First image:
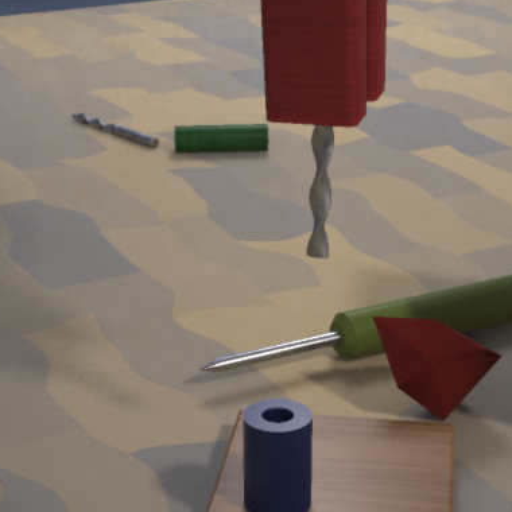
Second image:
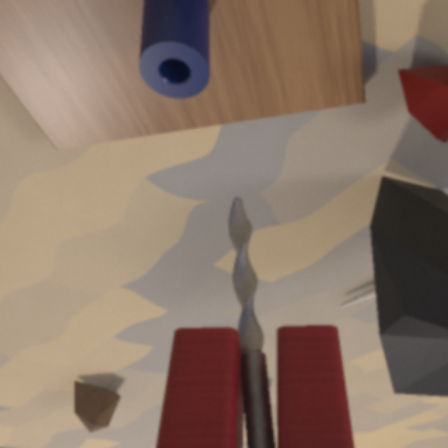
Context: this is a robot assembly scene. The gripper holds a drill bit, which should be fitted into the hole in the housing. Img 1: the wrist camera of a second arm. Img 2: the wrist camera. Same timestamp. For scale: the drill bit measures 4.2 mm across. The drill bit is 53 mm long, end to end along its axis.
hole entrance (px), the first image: (277, 415)
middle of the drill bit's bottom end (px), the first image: (317, 256)
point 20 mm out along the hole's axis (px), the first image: (277, 318)
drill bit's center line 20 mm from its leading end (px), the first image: (322, 152)
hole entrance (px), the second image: (174, 71)
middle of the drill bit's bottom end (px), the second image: (237, 203)
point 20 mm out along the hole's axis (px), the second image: (172, 151)
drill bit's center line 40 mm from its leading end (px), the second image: (258, 418)
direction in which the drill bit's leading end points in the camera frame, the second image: [-0.15, -0.89, 0.42]
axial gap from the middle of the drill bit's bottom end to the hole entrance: 0.0287 m
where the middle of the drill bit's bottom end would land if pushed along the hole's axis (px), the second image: (234, 89)
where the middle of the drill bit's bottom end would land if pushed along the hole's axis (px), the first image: (315, 392)

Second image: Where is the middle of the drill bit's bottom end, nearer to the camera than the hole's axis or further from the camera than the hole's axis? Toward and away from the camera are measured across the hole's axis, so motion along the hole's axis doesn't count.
further

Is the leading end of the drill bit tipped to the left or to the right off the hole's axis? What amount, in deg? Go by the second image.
left, 3.1°

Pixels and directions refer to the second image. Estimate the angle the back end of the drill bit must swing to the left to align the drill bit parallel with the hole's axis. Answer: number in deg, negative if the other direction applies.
+3.1

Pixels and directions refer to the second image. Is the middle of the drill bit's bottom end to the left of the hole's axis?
no

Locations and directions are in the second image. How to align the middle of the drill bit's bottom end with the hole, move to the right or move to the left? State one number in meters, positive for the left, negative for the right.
+0.0114

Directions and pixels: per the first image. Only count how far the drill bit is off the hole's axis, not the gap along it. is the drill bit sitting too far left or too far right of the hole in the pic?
too far right

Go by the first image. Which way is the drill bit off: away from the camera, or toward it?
away

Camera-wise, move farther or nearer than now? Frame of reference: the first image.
Nearer
